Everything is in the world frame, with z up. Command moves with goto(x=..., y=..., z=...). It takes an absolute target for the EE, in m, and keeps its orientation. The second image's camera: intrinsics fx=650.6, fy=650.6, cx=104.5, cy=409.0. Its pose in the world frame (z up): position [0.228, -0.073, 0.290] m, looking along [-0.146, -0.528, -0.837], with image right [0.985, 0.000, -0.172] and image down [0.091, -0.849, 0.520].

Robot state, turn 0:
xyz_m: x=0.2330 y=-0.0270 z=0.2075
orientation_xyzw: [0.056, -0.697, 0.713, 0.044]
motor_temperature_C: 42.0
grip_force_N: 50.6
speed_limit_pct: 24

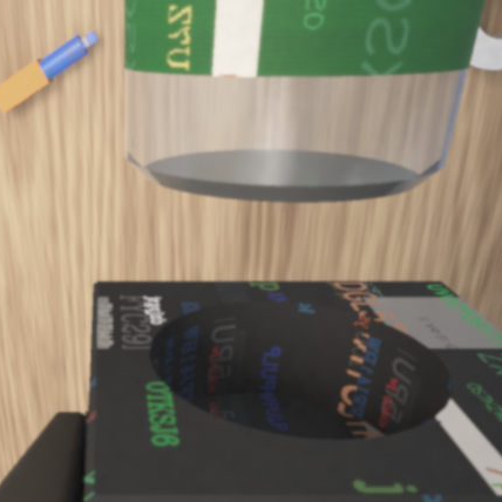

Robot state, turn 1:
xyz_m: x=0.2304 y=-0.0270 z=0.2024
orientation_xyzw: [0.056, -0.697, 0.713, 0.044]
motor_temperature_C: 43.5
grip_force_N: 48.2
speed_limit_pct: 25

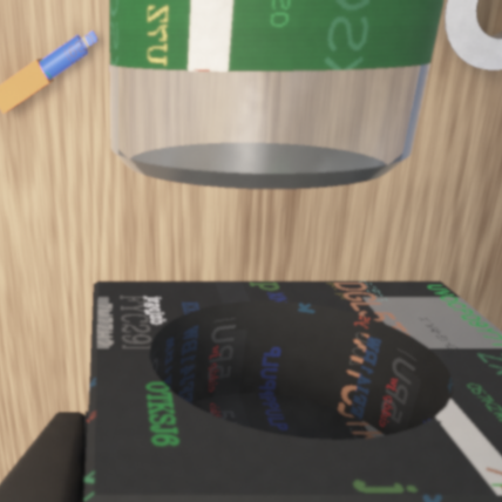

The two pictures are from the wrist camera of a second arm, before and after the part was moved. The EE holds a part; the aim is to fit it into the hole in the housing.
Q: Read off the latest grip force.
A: 48.2 N
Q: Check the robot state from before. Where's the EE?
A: x=0.2304 y=-0.0270 z=0.2024
